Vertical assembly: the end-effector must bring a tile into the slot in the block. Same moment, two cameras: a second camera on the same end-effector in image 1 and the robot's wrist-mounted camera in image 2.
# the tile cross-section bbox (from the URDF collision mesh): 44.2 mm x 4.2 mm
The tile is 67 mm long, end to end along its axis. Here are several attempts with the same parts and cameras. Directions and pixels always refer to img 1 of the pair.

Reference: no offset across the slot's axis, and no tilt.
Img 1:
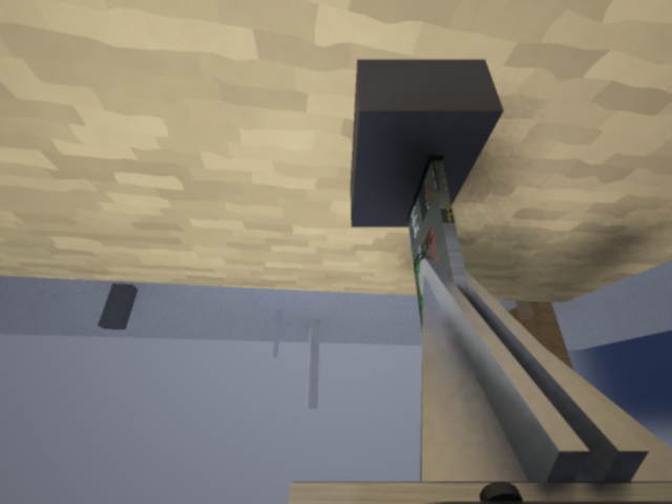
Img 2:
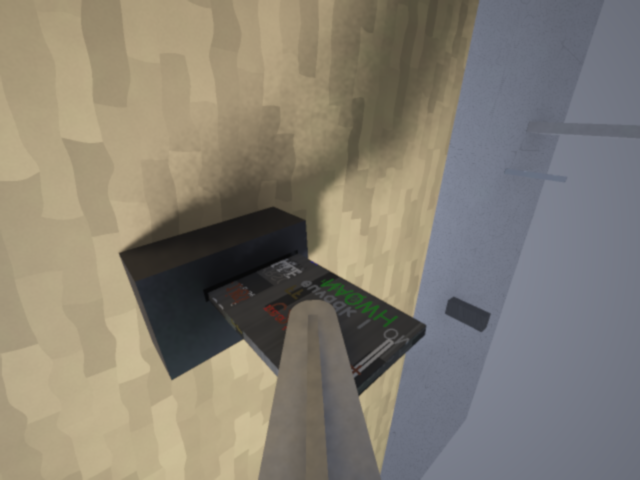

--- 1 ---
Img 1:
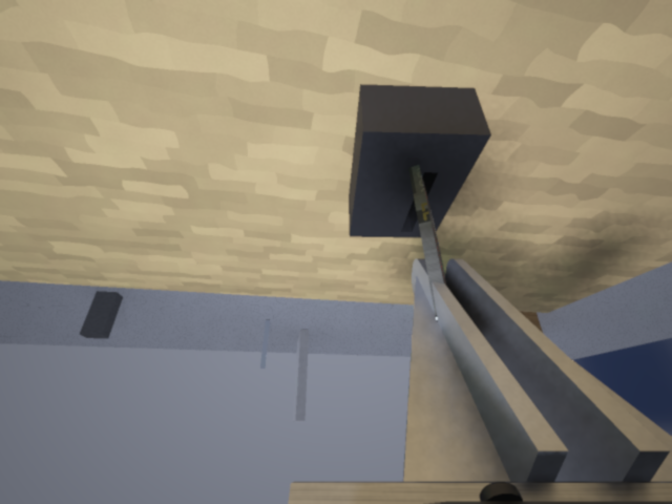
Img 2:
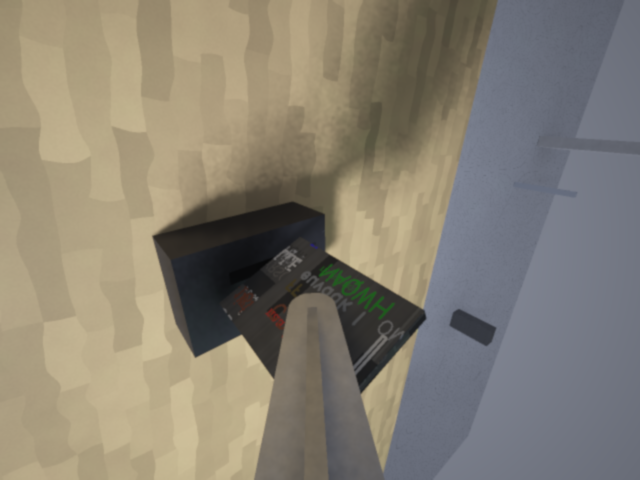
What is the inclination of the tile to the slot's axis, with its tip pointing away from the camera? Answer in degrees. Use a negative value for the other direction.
3
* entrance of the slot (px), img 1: x=417, y=206
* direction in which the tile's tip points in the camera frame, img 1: [-0.01, -0.84, 0.54]

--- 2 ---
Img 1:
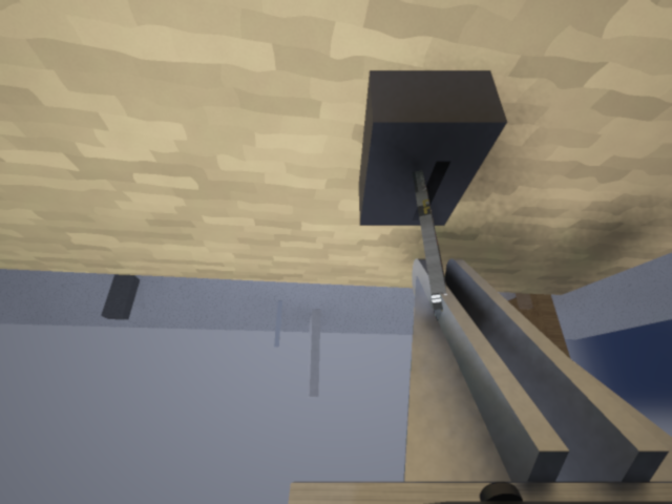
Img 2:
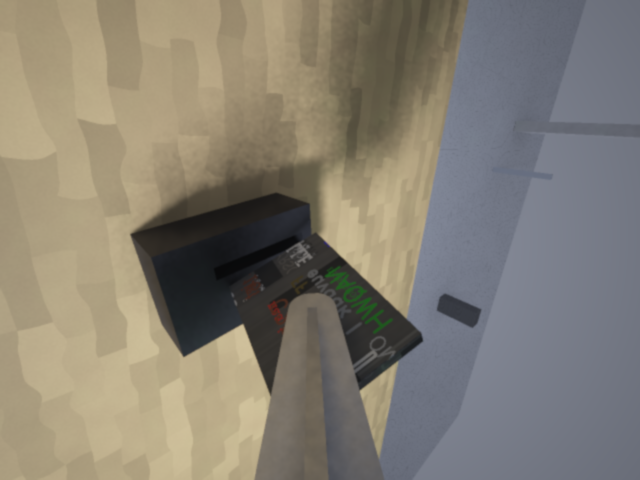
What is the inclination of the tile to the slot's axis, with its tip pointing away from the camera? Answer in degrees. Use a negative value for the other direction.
17
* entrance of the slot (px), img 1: x=428, y=194
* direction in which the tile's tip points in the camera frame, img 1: [0.07, -0.74, 0.67]

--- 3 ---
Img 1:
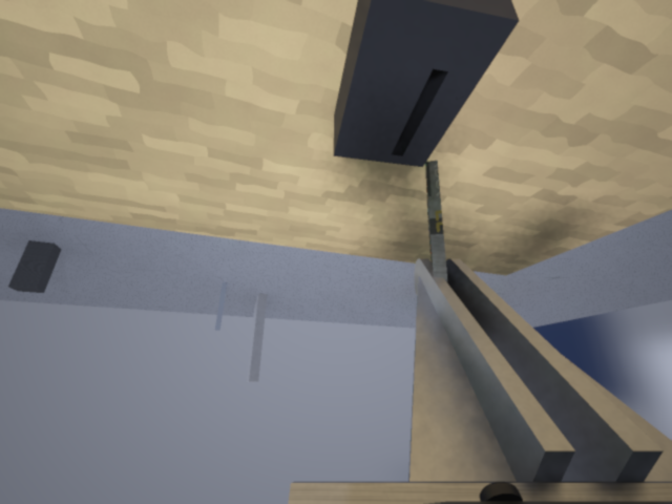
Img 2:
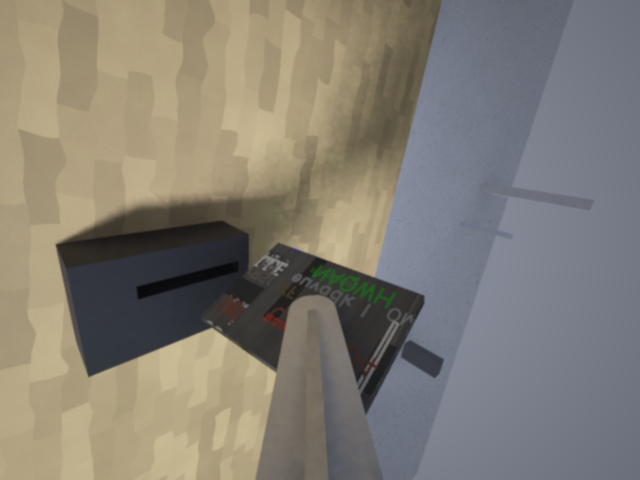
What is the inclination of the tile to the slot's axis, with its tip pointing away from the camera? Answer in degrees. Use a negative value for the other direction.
-7
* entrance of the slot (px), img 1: x=415, y=119
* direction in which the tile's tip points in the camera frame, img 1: [0.02, -0.96, 0.28]

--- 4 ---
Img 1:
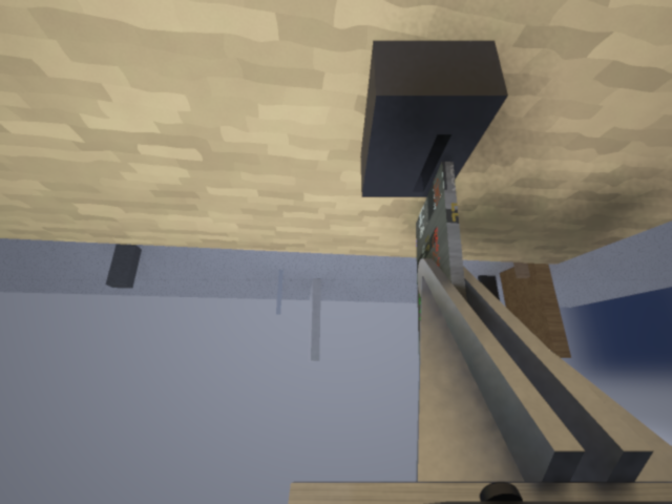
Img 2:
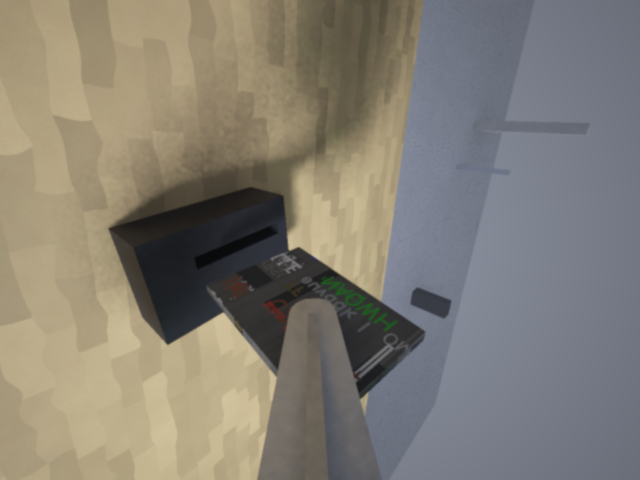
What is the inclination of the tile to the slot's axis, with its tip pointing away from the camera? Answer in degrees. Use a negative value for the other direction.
9
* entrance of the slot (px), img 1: x=429, y=167
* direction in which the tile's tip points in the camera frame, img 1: [0.10, -0.88, 0.46]

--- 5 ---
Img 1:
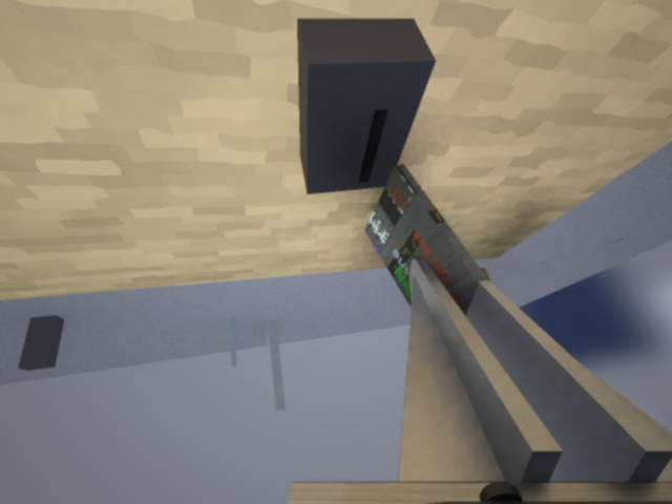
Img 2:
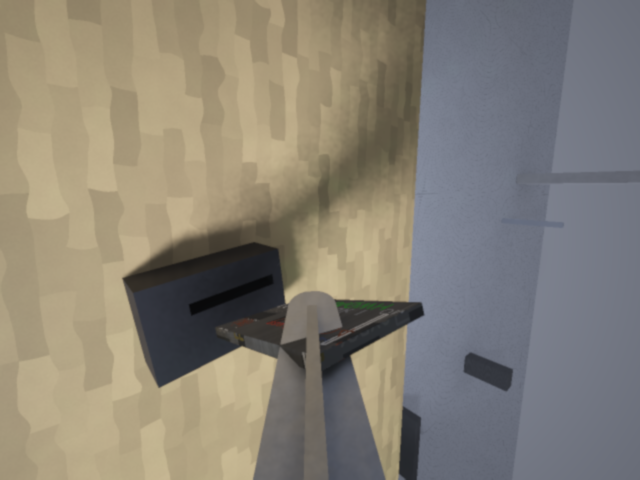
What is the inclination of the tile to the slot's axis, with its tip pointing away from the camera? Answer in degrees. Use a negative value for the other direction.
-6
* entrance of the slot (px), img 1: x=371, y=150
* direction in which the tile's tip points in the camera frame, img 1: [-0.44, -0.82, 0.37]
